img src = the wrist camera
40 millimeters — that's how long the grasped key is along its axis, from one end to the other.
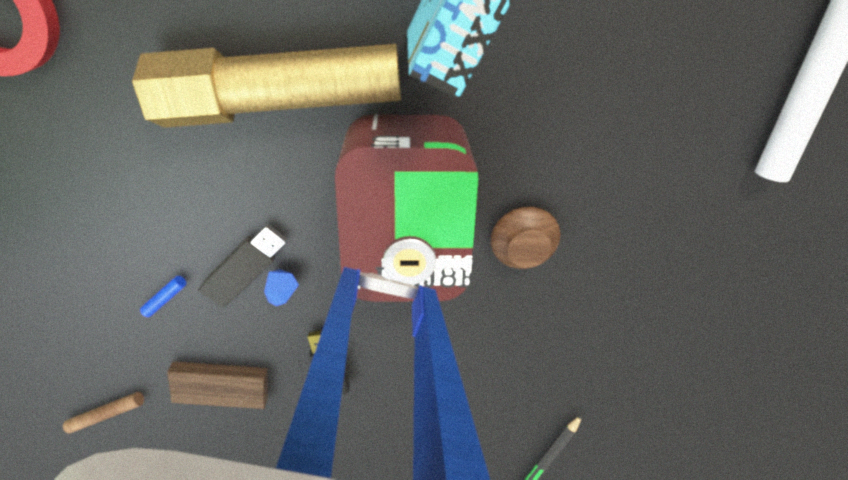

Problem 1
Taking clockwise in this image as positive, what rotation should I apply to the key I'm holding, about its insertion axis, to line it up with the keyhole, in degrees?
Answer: -16°

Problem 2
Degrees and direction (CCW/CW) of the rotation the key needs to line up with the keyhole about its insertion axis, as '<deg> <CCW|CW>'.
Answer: 16 CCW

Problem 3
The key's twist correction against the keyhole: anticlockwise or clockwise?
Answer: The twist correction is anticlockwise.

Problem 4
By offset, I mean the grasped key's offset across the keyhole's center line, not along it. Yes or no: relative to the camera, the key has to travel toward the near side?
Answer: Yes

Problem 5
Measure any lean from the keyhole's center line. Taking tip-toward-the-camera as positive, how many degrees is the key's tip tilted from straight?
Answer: -29 degrees

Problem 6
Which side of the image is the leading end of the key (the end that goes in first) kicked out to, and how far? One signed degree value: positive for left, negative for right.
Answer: 9°

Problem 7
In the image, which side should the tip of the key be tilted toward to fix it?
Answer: Right

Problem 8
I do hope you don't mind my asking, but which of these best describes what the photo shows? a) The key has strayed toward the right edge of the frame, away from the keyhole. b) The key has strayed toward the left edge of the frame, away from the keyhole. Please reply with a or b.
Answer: b

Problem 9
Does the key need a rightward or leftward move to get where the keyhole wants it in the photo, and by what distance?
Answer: Rightward, 14 mm

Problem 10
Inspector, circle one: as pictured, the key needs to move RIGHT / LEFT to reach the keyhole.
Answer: Right
